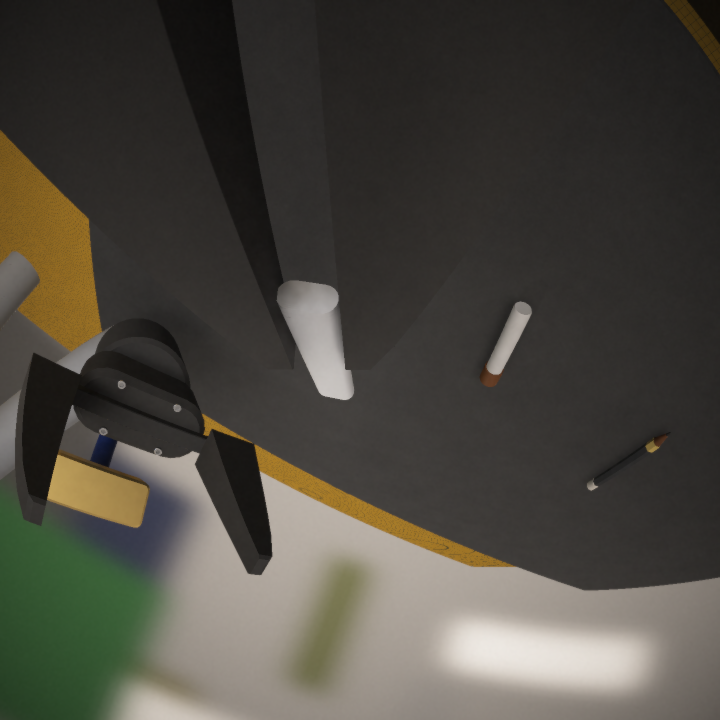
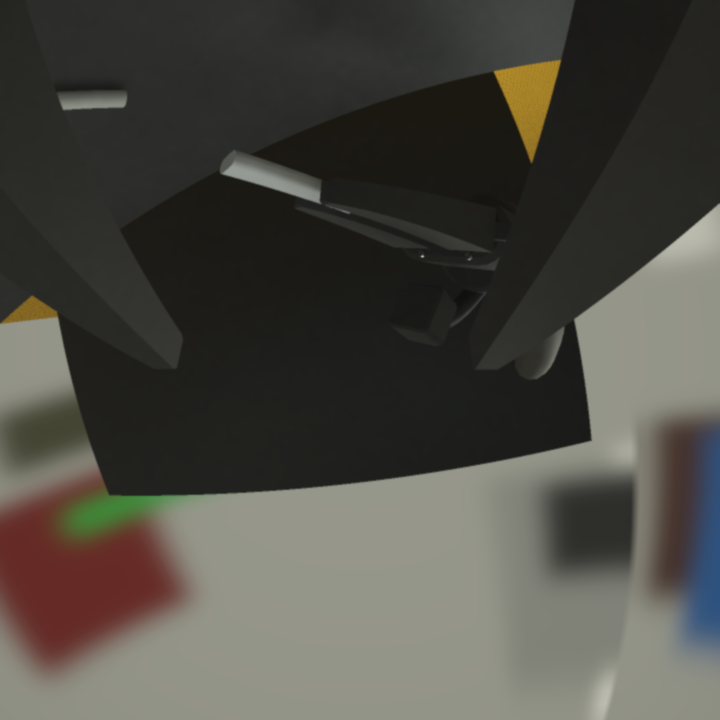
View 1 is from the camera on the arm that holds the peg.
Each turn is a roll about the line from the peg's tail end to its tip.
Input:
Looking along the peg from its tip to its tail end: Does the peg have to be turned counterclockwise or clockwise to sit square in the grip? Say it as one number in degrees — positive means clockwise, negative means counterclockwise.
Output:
12
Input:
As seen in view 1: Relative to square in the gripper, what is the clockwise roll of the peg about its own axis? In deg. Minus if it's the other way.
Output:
12
